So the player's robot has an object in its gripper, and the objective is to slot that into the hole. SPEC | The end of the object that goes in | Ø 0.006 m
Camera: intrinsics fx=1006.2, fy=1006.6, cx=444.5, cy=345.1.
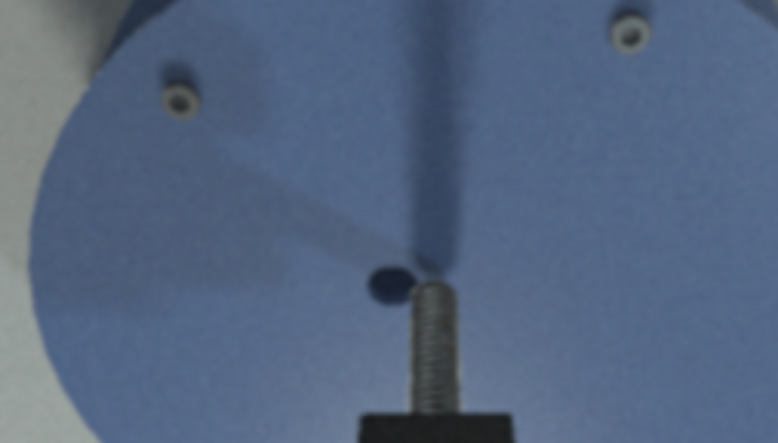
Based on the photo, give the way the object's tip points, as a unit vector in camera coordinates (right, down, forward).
[-0.01, -0.69, 0.72]
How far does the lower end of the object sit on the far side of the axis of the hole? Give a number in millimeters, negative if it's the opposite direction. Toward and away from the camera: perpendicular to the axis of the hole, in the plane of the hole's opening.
-0.3
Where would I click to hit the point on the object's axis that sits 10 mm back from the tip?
(434, 354)
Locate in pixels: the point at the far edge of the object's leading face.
(433, 314)
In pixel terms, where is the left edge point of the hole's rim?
(366, 285)
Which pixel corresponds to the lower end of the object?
(434, 296)
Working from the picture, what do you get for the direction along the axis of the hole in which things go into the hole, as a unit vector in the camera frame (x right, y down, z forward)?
[-0.01, -0.66, 0.75]
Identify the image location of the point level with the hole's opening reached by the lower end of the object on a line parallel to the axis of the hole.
(434, 285)
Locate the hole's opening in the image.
(392, 286)
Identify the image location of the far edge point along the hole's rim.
(392, 306)
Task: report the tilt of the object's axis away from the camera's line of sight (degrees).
41
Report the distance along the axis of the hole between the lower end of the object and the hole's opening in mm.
2.2 mm
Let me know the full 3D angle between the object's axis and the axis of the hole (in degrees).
2
